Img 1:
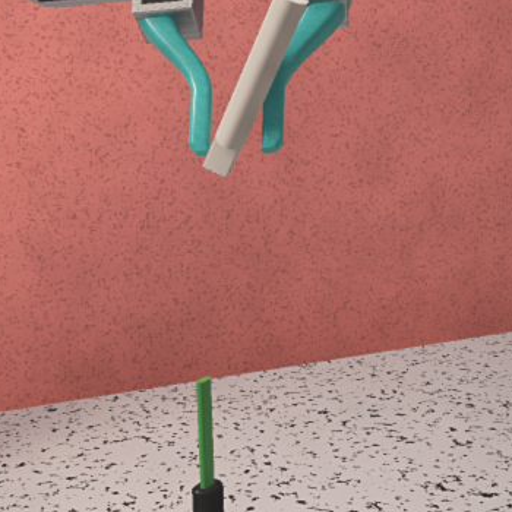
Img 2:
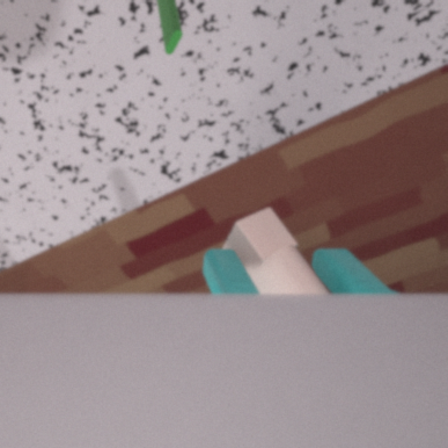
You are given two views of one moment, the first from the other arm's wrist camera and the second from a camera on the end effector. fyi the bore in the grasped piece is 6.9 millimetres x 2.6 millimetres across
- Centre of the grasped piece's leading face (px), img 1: (218, 166)
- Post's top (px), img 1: (203, 379)
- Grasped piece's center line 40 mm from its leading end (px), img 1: (279, 25)
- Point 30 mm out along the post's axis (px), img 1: (200, 282)
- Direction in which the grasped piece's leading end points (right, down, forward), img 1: [-0.34, 0.75, 0.56]
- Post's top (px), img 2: (173, 42)
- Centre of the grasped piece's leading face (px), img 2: (243, 231)
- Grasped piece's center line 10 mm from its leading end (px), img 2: (275, 275)
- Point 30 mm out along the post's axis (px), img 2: (186, 113)
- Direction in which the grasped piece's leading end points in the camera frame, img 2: [-0.45, -0.81, 0.38]
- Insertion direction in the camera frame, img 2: [0.00, -0.76, 0.65]
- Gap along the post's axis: 63.1 mm
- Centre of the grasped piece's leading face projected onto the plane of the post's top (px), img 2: (200, 51)
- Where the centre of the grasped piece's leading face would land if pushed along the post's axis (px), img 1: (224, 382)
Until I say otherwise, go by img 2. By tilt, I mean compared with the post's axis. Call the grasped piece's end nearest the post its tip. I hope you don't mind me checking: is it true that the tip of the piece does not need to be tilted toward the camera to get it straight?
Yes
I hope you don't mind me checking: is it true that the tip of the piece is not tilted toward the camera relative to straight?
No
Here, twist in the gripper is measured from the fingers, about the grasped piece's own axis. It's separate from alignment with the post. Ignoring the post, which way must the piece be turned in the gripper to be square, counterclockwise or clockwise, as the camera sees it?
It must be turned counterclockwise in the gripper.
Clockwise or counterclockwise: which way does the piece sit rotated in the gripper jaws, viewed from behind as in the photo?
Clockwise
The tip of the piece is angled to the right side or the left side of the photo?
It is angled to the left side.
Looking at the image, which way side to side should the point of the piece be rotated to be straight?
Right
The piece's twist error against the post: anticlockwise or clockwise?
The twist error is anticlockwise.
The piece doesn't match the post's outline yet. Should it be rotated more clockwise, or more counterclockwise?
It should be rotated more clockwise.
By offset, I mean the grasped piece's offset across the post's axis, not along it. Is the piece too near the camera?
No
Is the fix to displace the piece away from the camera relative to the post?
No
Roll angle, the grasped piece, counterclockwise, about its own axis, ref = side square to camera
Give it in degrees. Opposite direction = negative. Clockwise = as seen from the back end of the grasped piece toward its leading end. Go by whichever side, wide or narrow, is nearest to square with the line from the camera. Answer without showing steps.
-32
